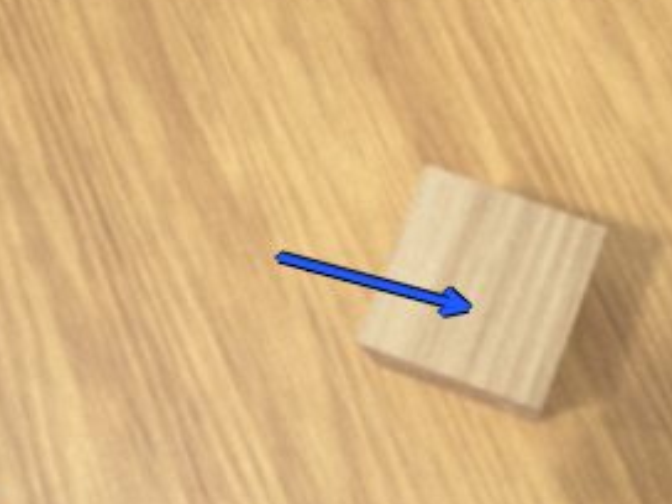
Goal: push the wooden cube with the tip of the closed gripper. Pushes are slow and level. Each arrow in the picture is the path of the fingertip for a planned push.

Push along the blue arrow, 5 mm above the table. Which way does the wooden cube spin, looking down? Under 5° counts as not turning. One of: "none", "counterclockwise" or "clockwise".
none
